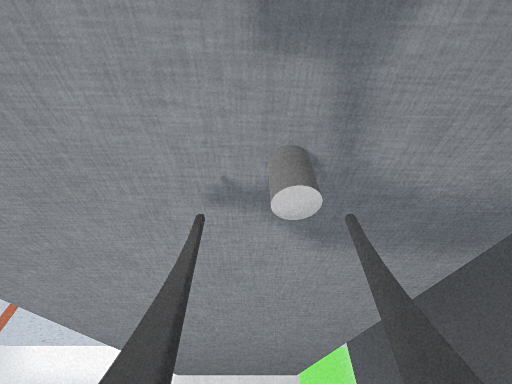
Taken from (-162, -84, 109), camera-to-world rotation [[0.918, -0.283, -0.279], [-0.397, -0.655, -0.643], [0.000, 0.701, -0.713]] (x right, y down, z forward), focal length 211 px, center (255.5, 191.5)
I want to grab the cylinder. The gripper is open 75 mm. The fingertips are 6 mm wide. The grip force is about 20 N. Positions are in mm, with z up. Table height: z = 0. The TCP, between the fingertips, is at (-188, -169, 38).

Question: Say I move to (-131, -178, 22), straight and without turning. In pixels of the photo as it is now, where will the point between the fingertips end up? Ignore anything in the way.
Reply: (377, 176)

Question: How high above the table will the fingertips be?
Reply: 22 mm

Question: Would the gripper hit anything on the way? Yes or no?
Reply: Yes
